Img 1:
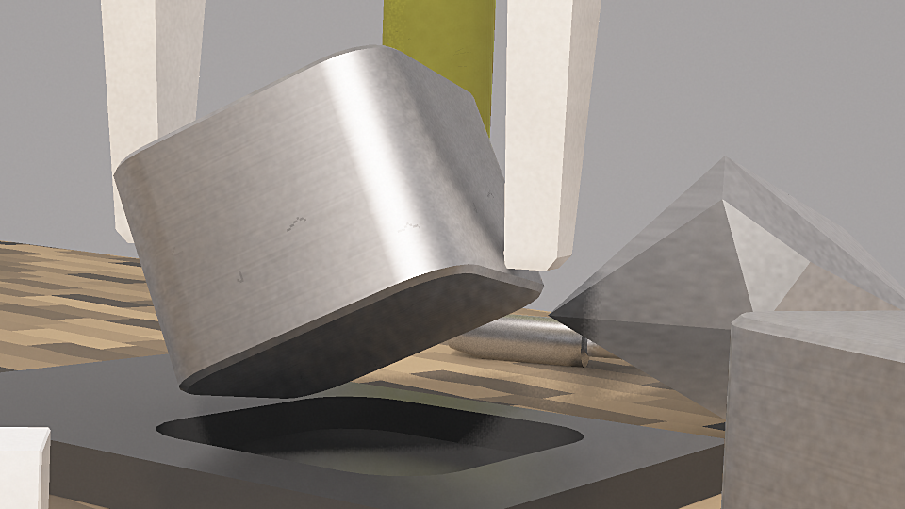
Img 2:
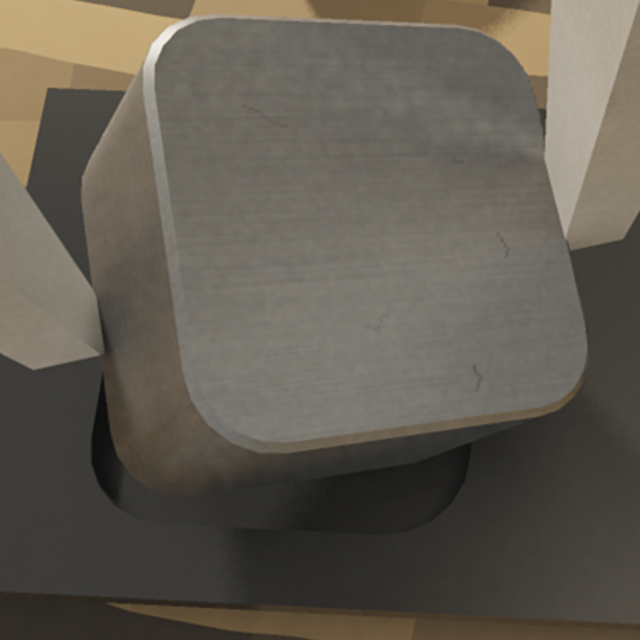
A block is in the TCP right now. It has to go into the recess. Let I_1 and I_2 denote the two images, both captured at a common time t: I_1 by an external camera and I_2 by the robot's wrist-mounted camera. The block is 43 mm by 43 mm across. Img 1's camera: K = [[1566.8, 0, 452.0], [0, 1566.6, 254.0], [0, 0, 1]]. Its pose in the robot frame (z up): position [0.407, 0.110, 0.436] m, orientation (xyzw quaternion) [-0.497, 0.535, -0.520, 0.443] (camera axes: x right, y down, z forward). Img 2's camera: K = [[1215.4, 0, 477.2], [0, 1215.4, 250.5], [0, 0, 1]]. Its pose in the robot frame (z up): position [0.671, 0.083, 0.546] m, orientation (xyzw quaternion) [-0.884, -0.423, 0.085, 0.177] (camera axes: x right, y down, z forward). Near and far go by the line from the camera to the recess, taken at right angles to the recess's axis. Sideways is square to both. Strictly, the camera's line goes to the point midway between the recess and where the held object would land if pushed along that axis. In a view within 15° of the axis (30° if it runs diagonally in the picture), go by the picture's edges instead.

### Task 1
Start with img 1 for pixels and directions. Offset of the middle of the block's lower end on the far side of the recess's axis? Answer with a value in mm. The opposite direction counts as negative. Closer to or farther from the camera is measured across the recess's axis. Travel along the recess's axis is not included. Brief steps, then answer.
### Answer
Img 1: leading end at (371, 341), recess at (373, 430)
Img 2: leading end at (278, 300), recess at (291, 343)
Let g be the gap along the axis, d the offset away from img 1's camera, and s the offset to the right in img 1
s ≈ -0.8 mm
In img 1 it looks 12.0 mm out along the axis: 0.98 g + 0.18 d = 12.0
In img 2 it looks 5.3 mm out along the axis: 0.35 g - 0.93 d - 0.15 s = 5.3
Solving: g = 12.4 mm, d = -0.9 mm
=> -0.9

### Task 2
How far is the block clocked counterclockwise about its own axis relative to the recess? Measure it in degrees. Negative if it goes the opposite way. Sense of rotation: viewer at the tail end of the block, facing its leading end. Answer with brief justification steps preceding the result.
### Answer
Across its leading end, its midline runs from (242, 396) to (508, 283)
Matched to the recess, that would run from (266, 395) to (488, 281)
So it's rolled about 16° counterclockwise
=> 16

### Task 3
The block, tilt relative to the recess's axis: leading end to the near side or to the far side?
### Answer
near side

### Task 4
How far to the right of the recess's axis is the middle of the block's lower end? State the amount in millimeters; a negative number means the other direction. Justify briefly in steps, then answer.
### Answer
Leading end at (371, 341), recess at (373, 430)
Gap along the axis ≈ 12.3 mm
Pushed straight in, it lands at (368, 432)
Its miss has a component of 5.6 px left
Scale that way ≈ 7.38 px/mm
Offset = 5.6 / 7.38 = 0.8 mm
=> -0.8

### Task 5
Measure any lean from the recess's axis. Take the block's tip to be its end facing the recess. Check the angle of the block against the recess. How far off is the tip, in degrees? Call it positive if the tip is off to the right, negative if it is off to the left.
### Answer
+21°

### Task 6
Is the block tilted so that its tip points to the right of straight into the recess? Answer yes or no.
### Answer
yes
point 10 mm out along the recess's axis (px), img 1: (376, 357)
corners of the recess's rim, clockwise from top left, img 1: (122, 428), (347, 392), (611, 433), (409, 484)
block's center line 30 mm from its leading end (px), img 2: (377, 219)
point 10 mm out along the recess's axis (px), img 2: (280, 317)
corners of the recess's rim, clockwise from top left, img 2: (137, 170), (484, 185), (466, 538), (76, 519)
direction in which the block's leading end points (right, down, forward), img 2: [-0.46, 0.30, 0.83]
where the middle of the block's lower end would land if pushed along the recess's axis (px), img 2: (292, 333)

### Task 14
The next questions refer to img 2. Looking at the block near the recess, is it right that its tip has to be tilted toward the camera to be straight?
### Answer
Yes

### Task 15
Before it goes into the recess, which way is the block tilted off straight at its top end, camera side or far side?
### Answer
Camera side

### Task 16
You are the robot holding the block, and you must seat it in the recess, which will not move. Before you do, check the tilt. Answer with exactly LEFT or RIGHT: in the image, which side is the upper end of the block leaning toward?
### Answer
RIGHT

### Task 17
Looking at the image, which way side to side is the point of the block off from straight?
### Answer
Left
